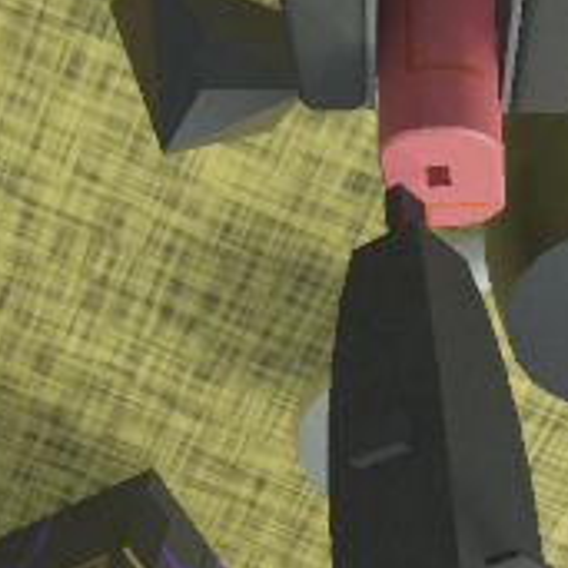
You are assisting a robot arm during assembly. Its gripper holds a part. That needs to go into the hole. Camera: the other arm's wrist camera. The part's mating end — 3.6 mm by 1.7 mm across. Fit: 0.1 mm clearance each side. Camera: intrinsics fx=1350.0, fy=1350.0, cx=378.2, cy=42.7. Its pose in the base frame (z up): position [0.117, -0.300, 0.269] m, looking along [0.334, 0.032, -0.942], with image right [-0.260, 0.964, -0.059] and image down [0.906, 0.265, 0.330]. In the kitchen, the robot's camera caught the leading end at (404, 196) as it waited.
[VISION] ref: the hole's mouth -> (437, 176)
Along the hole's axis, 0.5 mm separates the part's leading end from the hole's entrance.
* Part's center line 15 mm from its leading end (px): (420, 360)
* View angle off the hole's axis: 64°
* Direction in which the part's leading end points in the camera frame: [-0.07, -0.72, 0.69]
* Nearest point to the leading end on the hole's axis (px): (438, 182)
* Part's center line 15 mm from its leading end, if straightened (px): (405, 378)
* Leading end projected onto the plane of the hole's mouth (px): (404, 190)
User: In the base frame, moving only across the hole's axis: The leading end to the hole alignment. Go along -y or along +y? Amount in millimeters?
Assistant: 2.1 mm +y
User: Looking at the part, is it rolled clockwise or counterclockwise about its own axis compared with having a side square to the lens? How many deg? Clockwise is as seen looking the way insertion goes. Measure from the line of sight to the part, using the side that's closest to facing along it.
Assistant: Unclear from this view: probably between 11° counterclockwise and 46° counterclockwise. A closer look or another angle would help.
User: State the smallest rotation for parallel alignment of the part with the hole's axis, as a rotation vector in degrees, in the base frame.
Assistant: [0, 12, -3]
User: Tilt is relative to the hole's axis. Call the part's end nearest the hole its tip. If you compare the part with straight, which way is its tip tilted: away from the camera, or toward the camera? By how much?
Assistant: Away from the camera, 12 degrees
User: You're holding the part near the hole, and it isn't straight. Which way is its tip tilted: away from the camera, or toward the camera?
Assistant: away
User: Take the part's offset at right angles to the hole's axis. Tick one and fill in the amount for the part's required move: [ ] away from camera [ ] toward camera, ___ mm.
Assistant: Toward camera, 2.6 mm
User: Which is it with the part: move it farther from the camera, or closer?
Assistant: Move it closer to the camera, 2.6 mm.
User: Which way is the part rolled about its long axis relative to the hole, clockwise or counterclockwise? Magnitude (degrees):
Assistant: Can't tell exactly from this view: probably between 12° counterclockwise and 48° counterclockwise. I'd look again from closer, or from another side.
